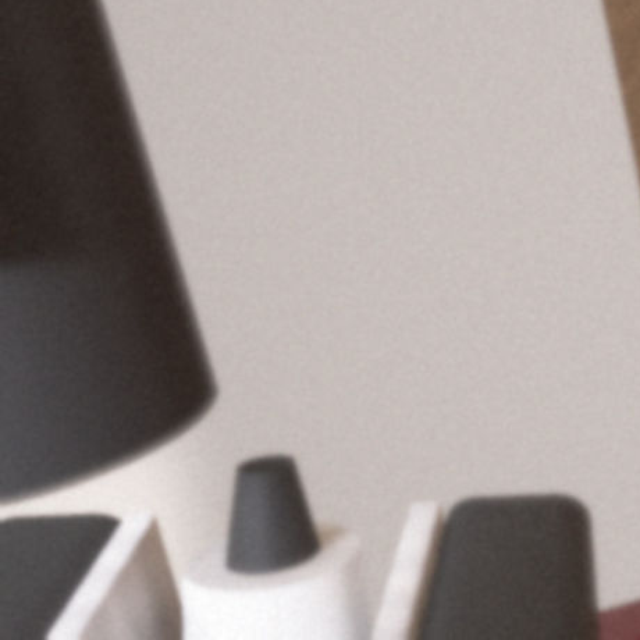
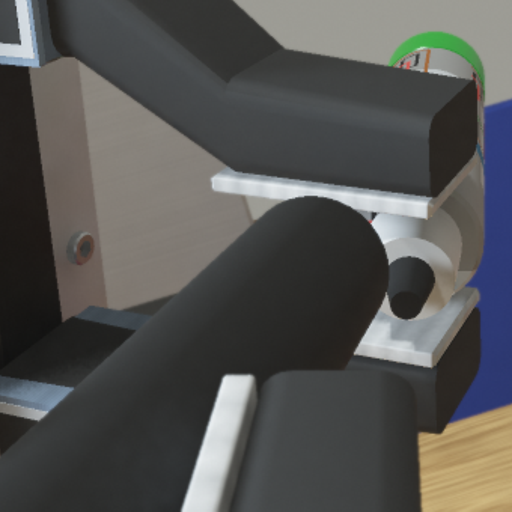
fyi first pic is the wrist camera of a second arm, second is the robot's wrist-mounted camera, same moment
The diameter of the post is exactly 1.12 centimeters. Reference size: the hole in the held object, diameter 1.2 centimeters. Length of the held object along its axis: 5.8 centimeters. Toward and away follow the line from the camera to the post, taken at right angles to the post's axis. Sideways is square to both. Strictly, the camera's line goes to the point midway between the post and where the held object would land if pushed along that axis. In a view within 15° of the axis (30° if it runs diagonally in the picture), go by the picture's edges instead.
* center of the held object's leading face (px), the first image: [69, 440]
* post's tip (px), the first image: [265, 463]
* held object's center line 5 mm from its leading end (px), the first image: [39, 350]
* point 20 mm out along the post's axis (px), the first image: [236, 130]
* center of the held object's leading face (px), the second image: [316, 267]
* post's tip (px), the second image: [406, 305]
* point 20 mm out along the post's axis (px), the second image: [391, 417]
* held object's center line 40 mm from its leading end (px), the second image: [152, 471]
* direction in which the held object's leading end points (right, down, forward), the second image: [0.14, -0.16, 0.98]
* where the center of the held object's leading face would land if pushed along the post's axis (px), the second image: [322, 247]
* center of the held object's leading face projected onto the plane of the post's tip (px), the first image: [78, 524]

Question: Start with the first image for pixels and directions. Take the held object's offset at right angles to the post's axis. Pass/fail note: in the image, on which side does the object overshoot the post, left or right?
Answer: Left

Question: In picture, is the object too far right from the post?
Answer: No

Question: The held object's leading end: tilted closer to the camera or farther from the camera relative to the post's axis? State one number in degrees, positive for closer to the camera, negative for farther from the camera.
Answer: -3

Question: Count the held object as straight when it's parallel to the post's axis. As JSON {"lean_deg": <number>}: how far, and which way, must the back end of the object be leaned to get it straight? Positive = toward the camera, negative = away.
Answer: {"lean_deg": -3}

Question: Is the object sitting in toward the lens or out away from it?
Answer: in

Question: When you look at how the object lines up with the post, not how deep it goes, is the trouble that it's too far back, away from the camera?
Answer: No

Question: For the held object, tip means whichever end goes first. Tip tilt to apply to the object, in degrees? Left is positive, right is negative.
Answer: +10°

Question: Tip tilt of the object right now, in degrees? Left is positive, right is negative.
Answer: -10°

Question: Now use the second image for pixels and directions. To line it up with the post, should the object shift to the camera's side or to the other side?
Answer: the other side

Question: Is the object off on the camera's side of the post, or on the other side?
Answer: the camera's side
